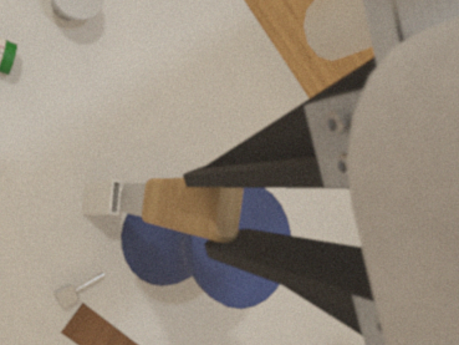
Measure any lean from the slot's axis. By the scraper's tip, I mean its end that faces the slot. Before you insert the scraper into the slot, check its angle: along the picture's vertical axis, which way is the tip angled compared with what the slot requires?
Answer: Up
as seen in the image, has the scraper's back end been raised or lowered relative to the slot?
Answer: it's been lowered.
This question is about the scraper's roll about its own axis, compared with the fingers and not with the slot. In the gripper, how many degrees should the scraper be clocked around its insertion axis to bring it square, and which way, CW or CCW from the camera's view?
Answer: 26° CCW
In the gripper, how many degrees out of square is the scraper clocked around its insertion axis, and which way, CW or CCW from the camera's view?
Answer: 26° CW
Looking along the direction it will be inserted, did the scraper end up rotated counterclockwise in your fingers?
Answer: No
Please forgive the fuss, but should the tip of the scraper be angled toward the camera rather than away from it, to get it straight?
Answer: Yes
